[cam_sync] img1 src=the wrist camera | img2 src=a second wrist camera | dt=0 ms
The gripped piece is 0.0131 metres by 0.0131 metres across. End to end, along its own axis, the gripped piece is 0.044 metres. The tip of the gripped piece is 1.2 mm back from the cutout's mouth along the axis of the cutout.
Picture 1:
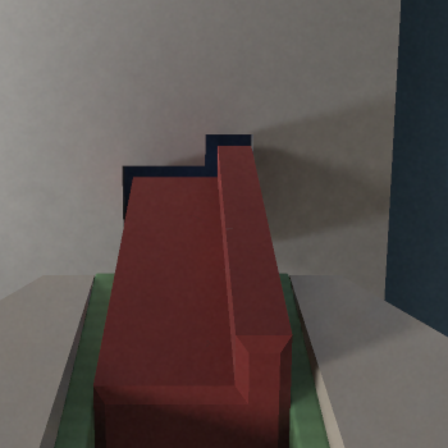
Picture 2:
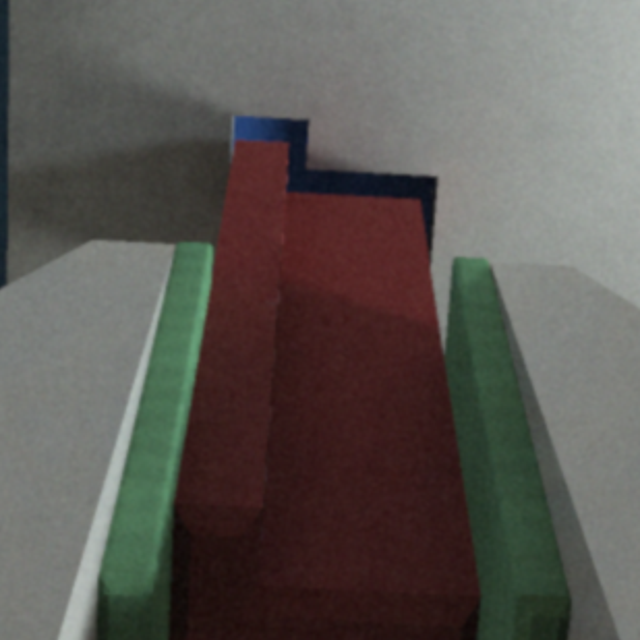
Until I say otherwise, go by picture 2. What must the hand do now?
It's lined up and straight, so guide it straight in.
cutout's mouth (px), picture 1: [187, 197]
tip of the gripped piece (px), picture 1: [191, 199]
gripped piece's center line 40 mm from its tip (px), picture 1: [191, 394]
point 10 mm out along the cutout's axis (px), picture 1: [187, 230]
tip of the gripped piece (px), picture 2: [324, 227]
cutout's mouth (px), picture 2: [331, 218]
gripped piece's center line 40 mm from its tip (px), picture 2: [322, 593]
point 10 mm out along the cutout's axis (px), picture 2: [331, 280]
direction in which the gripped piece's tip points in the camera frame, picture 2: [0.00, -0.24, 0.97]
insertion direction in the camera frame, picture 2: [0.00, -0.24, 0.97]
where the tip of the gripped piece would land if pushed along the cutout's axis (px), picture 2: [324, 220]
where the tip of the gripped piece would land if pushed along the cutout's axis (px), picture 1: [191, 195]

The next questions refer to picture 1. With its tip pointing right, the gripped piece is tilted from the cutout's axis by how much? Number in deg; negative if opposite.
0
